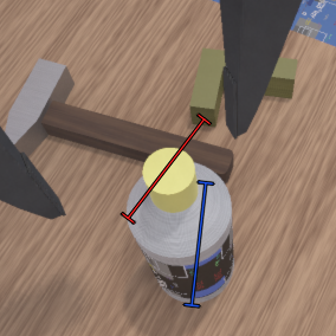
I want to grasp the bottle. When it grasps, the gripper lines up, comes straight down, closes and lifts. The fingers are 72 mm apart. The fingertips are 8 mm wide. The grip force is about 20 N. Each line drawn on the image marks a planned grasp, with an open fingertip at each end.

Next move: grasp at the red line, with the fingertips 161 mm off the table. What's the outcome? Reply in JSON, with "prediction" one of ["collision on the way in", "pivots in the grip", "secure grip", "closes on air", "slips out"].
{"prediction": "secure grip"}
